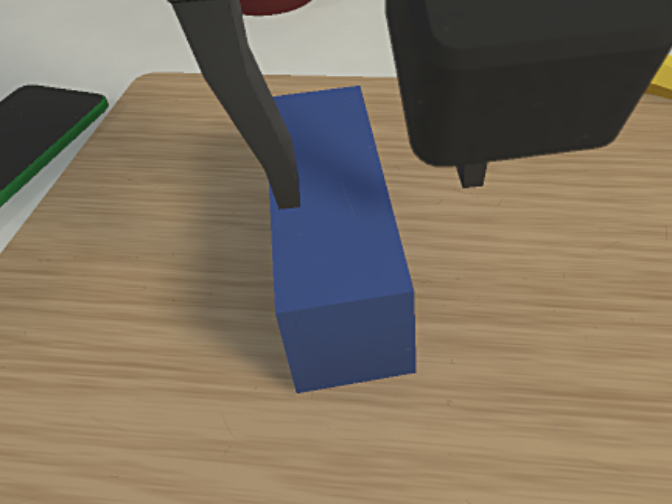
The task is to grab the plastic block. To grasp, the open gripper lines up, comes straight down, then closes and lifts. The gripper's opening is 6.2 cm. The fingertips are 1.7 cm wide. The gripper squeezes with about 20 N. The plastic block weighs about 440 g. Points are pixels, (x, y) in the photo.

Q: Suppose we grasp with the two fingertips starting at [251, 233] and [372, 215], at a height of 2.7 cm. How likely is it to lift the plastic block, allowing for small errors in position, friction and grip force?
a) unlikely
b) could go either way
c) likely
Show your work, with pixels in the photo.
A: Way in: a finger hits the plastic block at [366, 159].
Answer: a
